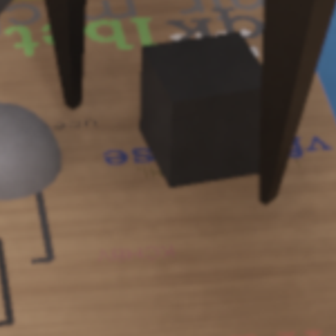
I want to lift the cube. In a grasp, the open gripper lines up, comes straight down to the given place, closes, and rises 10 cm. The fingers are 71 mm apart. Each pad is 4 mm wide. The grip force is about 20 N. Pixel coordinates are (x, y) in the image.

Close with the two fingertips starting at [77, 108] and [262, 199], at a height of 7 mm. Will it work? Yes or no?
No
